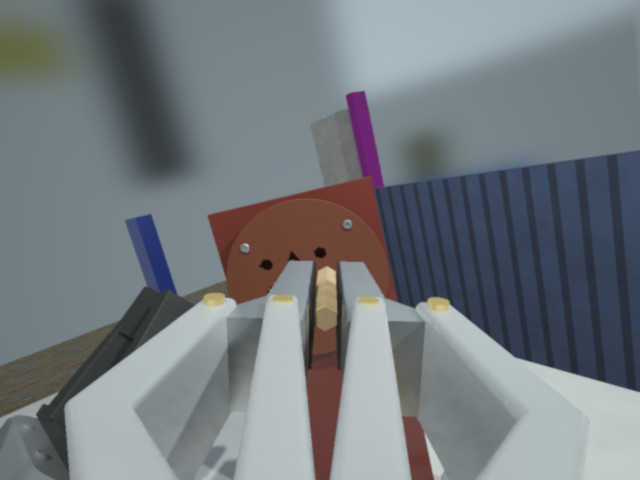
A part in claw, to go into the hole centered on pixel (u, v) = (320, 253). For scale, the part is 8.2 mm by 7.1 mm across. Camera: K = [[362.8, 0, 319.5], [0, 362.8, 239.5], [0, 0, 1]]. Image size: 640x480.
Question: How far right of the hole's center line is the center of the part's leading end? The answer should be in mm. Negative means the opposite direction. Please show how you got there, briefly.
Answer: Tip at (326, 275), hole at (320, 253)
Gap along the axis ≈ 75.2 mm
Pushed straight in, it lands at (327, 240)
Its miss has a component of 7.1 px right
Scale that way ≈ 1.61 px/mm
Offset = 7.1 / 1.61 = 4.4 mm
Answer: 4.4
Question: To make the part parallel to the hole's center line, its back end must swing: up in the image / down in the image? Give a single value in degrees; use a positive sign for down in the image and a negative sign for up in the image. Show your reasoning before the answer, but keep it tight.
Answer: Tip at (326, 275)
30 mm back along its center line: (325, 301)
If it were straight, that would be at (326, 301)
The difference has a component of 0.3 px up in the image
At about 2.83 px/mm, that's 0.3 / 2.83 = 0.1 mm
Its back end leans asin(0.1 / 30) = 0° that way
Answer: 0
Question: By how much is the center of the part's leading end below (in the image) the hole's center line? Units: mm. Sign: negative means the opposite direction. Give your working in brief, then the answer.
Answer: Tip at (326, 275), hole at (320, 253)
Gap along the axis ≈ 75.2 mm
Pushed straight in, it lands at (327, 240)
Its miss has a component of 12.4 px up in the image
Scale that way ≈ 1.57 px/mm
Offset = 12.4 / 1.57 = 7.9 mm
Answer: -7.9
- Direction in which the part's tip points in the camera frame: [0.03, -0.19, 0.98]
